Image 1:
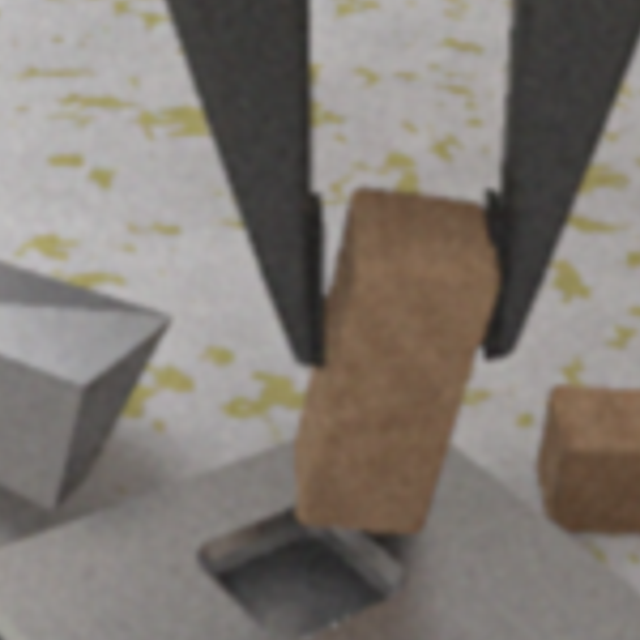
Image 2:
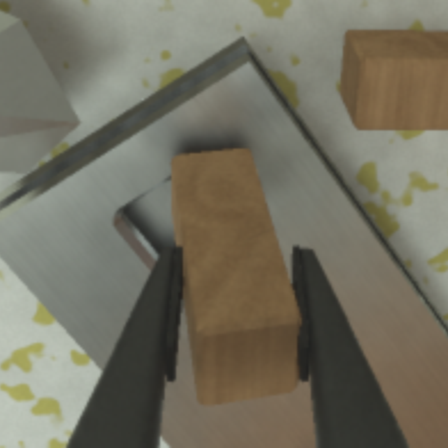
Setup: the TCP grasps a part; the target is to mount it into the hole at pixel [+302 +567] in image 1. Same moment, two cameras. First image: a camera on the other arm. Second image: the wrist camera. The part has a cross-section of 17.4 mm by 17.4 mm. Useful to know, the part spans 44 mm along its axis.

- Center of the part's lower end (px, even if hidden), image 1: x=357, y=488
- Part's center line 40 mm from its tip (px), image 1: x=417, y=257
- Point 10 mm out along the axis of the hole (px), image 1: x=307, y=508
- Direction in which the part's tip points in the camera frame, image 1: [-0.25, 0.77, 0.59]
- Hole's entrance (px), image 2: x=175, y=225
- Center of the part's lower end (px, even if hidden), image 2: x=211, y=182
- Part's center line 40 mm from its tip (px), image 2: x=245, y=341
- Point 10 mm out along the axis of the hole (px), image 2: x=175, y=256
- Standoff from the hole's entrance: 3.3 mm
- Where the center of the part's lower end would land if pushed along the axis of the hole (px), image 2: x=210, y=173
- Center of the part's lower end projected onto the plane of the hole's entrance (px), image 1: x=355, y=507
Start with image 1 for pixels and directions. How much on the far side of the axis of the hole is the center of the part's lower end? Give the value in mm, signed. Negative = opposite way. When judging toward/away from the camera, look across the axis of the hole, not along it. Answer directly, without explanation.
13.7
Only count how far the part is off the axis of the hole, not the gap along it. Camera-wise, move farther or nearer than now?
Nearer
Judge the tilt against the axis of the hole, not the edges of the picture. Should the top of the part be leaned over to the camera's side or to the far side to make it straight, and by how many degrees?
To the far side, 6 degrees.
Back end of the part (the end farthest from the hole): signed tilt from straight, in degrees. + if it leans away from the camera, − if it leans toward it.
-6°
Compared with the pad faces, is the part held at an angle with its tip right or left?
Left
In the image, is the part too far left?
No
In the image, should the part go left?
Yes
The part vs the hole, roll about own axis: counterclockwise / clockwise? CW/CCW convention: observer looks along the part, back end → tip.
Clockwise
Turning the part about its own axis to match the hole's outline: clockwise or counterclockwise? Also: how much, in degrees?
Counterclockwise, 33 degrees
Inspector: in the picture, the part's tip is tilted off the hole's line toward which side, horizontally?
Left
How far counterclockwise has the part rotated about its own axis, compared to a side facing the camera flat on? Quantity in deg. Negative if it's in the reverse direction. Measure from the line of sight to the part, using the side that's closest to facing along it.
14
